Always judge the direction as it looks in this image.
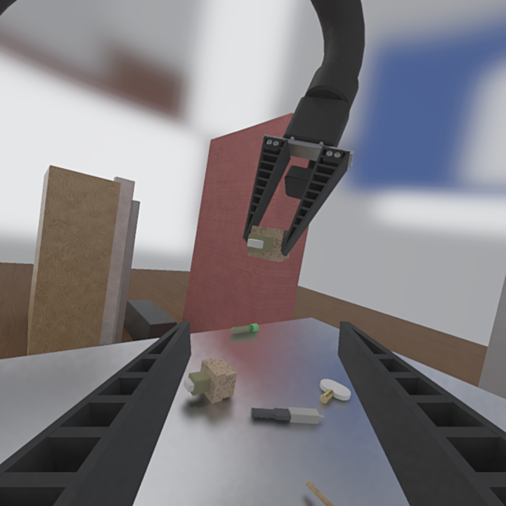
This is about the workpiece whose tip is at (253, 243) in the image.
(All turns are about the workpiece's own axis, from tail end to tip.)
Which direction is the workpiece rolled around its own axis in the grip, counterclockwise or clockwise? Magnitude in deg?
8° counterclockwise

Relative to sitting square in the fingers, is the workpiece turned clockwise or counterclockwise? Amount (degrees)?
8° counterclockwise

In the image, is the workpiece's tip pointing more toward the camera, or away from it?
Toward
